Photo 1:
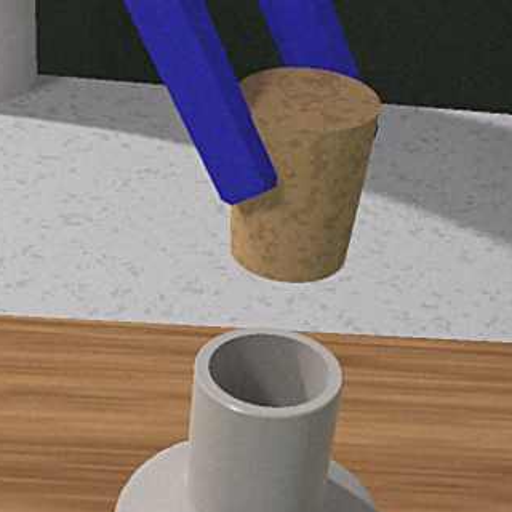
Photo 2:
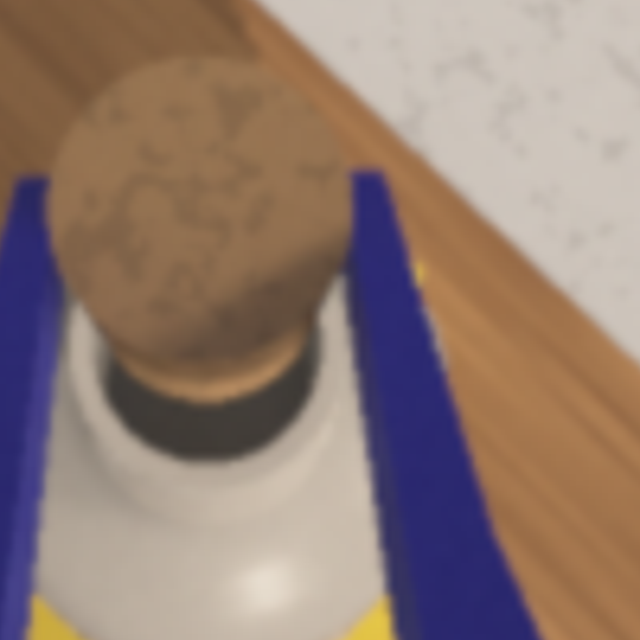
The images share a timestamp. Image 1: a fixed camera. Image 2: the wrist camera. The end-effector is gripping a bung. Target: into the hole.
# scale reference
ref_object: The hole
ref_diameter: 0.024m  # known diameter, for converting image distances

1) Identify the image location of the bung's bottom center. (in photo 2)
(205, 280)
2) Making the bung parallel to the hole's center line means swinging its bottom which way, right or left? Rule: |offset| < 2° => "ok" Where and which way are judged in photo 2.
ok
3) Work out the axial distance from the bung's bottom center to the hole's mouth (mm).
27.6 mm
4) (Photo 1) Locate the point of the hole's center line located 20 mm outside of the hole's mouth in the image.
(279, 284)
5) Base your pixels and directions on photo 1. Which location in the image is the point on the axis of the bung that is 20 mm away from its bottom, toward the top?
(300, 152)
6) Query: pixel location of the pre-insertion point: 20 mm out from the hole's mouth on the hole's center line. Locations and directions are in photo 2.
(206, 306)
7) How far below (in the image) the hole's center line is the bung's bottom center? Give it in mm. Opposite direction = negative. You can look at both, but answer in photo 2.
-0.8
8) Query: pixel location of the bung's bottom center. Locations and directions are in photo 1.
(287, 251)
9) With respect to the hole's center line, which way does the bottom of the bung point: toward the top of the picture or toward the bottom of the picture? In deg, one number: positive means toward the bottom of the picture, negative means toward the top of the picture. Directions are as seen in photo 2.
0
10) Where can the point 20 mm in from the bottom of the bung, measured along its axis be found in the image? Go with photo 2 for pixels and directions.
(202, 232)
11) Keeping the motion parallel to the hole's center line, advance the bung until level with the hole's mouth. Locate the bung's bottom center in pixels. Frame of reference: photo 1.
(272, 371)
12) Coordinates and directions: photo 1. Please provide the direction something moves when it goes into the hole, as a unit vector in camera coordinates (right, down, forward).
[-0.04, 0.79, 0.61]
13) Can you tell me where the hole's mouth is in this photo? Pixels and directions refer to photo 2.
(207, 343)
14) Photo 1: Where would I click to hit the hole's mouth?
(269, 369)
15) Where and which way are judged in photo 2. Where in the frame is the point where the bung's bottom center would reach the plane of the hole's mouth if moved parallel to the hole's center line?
(207, 334)
